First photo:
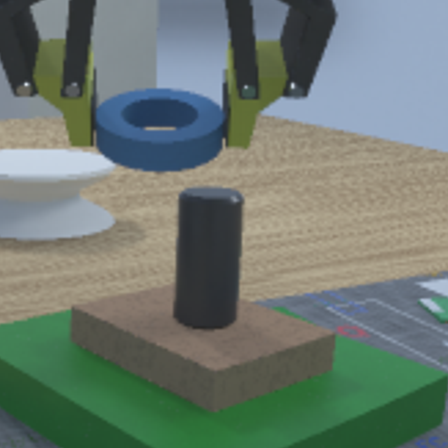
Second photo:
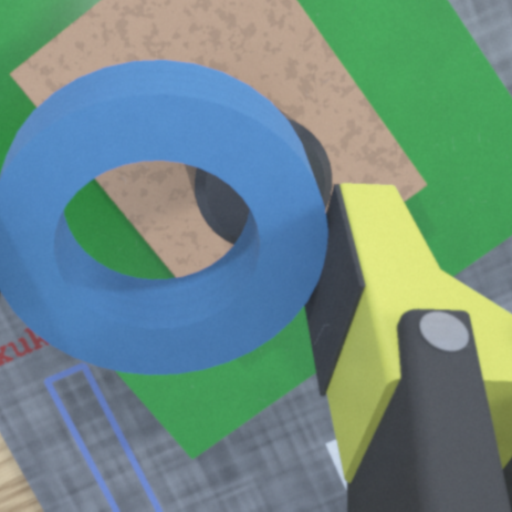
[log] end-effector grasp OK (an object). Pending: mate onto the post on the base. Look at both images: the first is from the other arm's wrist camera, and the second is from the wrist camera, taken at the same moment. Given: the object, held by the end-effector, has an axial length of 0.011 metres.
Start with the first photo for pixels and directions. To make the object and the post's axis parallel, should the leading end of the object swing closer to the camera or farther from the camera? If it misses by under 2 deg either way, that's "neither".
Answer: Closer
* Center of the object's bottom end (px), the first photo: [159, 142]
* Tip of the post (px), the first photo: [211, 191]
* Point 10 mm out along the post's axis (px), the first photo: [212, 162]
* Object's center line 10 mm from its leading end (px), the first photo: [159, 115]
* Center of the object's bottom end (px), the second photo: [156, 205]
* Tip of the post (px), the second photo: [265, 186]
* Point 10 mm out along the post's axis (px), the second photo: [277, 202]
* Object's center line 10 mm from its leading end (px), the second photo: [156, 247]
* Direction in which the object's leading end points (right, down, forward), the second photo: [0.00, -0.51, 0.86]
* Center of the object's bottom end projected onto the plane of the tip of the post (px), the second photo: [153, 178]
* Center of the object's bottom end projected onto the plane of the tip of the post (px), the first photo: [158, 190]
